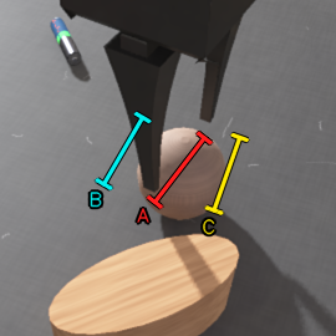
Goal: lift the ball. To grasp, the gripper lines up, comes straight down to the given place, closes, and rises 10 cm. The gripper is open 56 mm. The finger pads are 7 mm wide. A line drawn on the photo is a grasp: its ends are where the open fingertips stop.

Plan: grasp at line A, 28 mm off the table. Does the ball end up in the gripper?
Yes.
